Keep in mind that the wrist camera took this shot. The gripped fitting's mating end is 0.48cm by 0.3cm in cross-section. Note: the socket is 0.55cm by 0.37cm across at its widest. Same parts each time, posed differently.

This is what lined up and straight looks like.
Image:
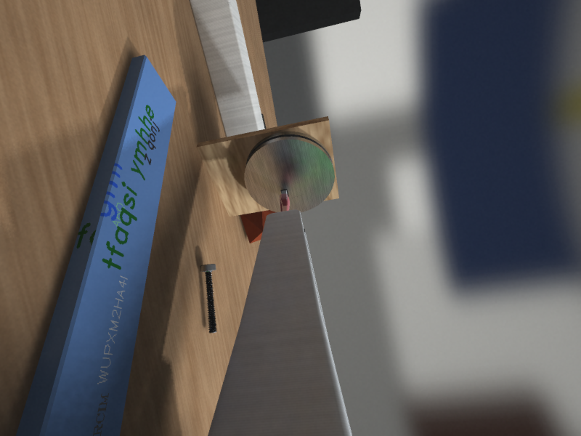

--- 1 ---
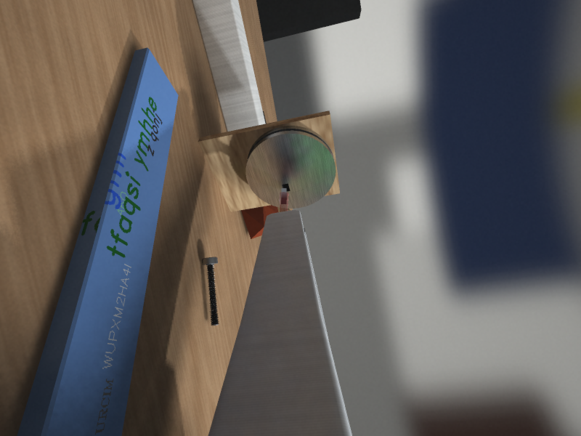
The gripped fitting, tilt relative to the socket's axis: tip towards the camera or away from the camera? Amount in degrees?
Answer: towards, 3°
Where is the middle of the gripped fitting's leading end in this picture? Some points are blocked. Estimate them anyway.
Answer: (283, 191)
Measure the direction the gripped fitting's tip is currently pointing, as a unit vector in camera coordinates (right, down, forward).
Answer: [-0.03, -0.71, 0.70]
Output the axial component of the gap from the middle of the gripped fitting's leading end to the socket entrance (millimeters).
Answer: 3.0 mm

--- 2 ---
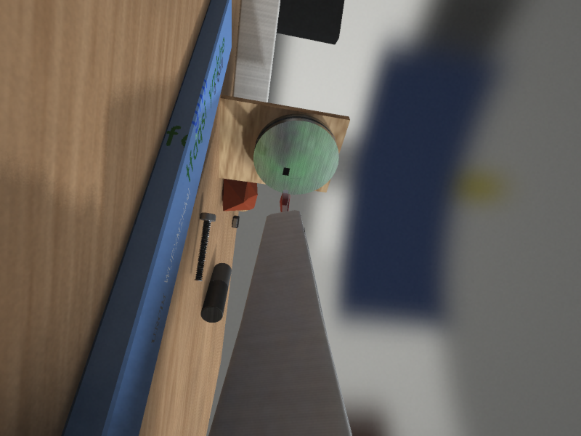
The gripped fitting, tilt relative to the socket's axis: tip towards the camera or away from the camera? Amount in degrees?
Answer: towards, 1°
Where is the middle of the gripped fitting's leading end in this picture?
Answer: (285, 192)
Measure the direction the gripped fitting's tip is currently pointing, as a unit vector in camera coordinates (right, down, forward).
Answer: [0.00, -0.69, 0.72]
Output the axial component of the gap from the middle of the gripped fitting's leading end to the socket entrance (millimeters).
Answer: 16.2 mm

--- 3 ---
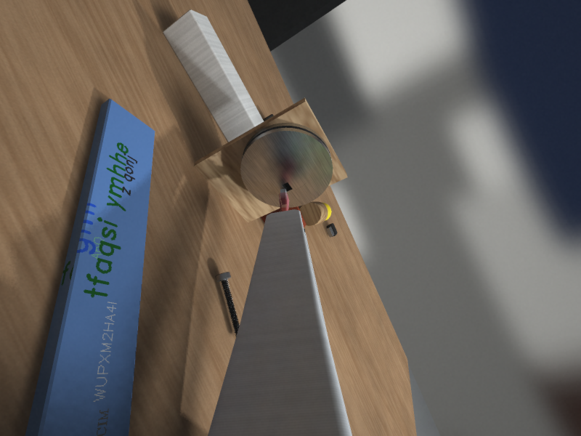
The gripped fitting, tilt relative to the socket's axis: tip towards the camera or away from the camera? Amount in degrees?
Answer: towards, 1°
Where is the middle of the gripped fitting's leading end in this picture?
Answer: (283, 191)
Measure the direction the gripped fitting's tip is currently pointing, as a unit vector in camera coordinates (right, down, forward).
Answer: [-0.03, -0.70, 0.71]
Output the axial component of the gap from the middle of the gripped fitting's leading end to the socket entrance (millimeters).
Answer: 0.2 mm

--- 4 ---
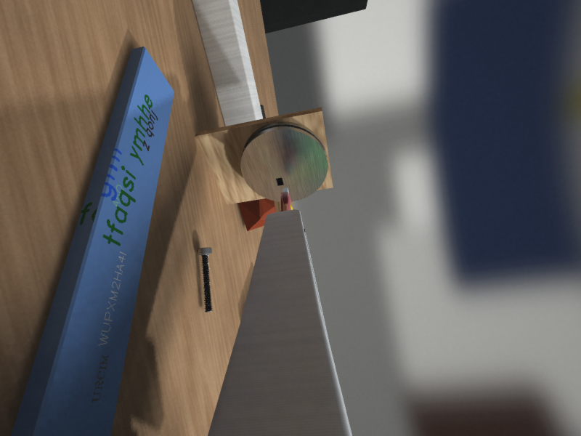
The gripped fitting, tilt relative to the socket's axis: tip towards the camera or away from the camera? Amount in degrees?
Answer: towards, 2°
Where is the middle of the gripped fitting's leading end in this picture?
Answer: (286, 190)
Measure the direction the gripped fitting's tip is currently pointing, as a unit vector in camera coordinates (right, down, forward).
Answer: [0.03, -0.72, 0.69]
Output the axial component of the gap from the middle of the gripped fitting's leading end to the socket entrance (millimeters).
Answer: 10.1 mm

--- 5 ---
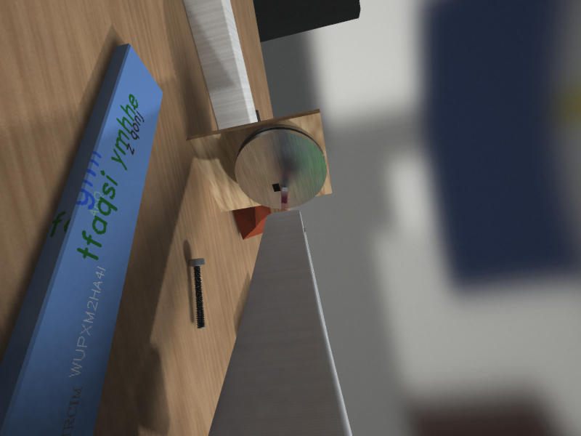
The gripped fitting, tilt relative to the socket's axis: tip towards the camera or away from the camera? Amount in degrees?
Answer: towards, 4°
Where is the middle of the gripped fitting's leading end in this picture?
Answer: (284, 190)
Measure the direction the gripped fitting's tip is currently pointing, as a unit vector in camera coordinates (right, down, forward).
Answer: [-0.01, -0.73, 0.69]
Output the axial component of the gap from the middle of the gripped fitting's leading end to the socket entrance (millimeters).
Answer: 0.5 mm

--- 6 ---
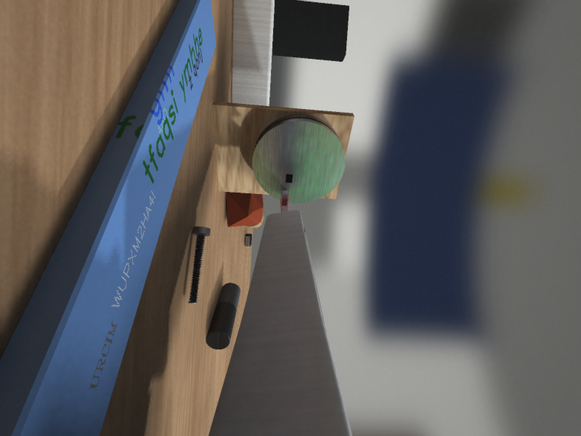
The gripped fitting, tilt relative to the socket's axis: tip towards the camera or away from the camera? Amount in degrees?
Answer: towards, 3°
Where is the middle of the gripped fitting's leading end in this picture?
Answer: (284, 193)
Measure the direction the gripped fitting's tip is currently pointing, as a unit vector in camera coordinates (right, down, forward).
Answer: [-0.01, -0.68, 0.73]
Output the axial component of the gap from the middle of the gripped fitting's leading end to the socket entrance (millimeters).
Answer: 0.3 mm

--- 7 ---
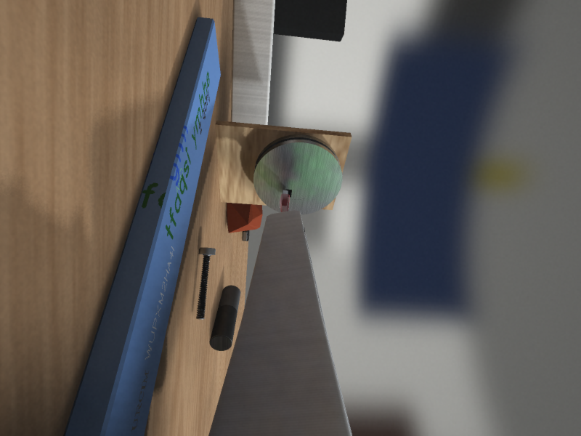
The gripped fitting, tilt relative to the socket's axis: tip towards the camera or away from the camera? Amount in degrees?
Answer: 0°
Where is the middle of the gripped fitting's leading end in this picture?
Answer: (284, 193)
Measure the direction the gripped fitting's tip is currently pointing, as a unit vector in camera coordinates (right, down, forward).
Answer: [-0.01, -0.68, 0.73]
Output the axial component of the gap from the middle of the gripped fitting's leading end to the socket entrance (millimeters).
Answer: 1.5 mm
